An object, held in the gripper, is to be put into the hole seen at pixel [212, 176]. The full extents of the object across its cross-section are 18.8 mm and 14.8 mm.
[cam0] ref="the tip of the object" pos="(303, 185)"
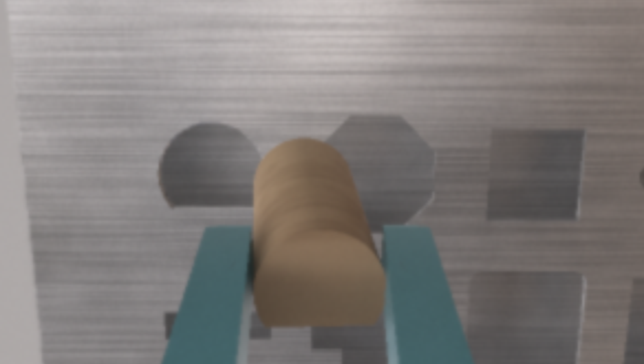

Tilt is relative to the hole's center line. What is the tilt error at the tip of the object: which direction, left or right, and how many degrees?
Left, 4°
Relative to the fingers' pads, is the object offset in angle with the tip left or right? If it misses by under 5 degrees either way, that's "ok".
ok
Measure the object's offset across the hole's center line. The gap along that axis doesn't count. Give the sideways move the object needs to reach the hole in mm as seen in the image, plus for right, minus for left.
-18.7 mm
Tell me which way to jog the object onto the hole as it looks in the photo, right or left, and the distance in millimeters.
Left, 18.7 millimeters
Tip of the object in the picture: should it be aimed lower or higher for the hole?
lower
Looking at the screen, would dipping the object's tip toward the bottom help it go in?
Yes
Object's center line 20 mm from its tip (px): (309, 223)
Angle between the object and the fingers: 17 degrees
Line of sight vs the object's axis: 19 degrees
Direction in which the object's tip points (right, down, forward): [-0.07, -0.37, 0.93]
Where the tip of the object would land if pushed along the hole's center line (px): (304, 171)
